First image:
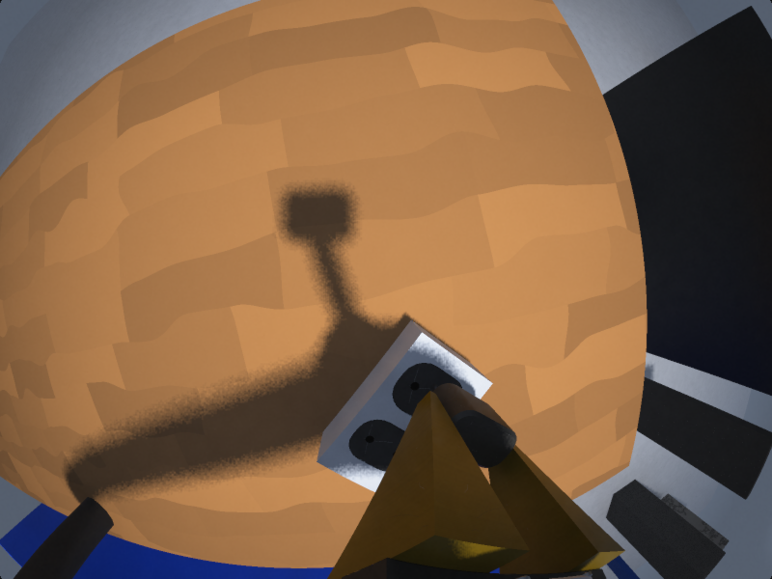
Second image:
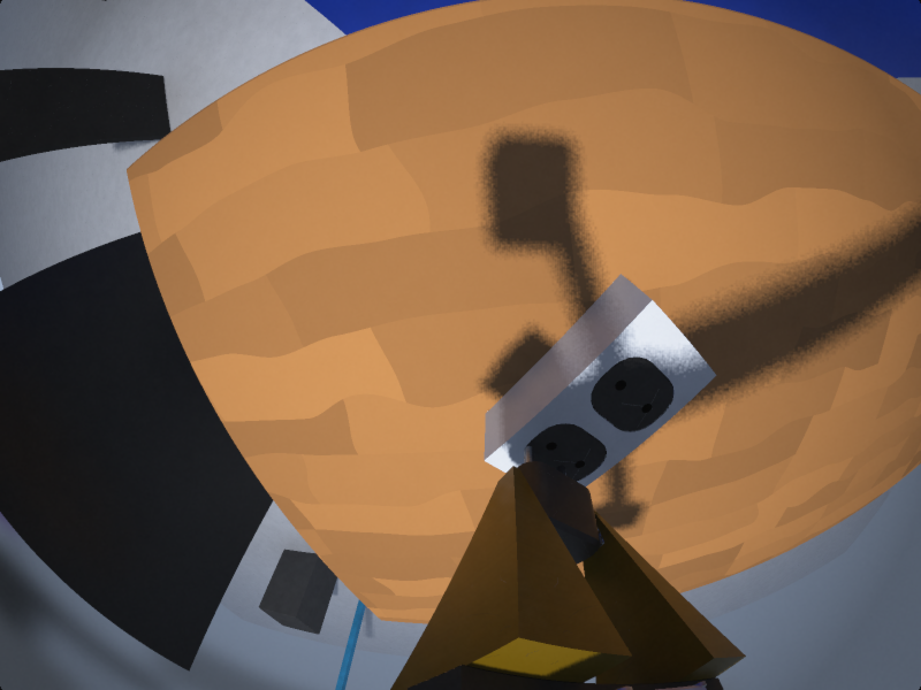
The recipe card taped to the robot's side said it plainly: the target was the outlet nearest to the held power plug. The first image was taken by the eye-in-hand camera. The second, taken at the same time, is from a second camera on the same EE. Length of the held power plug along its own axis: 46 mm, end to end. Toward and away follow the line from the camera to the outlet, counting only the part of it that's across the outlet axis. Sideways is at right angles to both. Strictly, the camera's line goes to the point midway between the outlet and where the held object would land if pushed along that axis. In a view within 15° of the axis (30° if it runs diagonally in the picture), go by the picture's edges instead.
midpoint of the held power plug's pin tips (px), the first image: (447,394)
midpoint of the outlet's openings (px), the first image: (428,395)
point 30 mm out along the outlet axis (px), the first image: (442,422)
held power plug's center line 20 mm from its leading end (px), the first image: (460,413)
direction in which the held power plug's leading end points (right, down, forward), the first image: [-0.11, -0.11, 0.99]
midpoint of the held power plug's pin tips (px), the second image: (545,458)
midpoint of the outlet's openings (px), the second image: (566,455)
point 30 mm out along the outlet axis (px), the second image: (577,508)
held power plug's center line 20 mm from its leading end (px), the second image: (548,492)
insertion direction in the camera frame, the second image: [0.07, -0.45, 0.89]
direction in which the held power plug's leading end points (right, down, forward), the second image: [0.11, -0.41, 0.90]
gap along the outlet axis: 1.7 mm
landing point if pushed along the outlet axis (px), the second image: (544,456)
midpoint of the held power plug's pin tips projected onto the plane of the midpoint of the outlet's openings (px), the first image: (446,393)

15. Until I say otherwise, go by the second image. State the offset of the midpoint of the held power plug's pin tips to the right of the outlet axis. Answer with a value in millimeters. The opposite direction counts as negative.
-9.4

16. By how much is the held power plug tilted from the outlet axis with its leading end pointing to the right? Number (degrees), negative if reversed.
2

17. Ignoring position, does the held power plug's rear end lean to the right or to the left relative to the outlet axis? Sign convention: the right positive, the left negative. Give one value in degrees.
-2

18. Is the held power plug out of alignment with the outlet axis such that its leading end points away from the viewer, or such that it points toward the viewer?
away

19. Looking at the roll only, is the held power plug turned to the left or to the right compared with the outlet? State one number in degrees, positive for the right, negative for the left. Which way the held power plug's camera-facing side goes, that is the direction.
-2
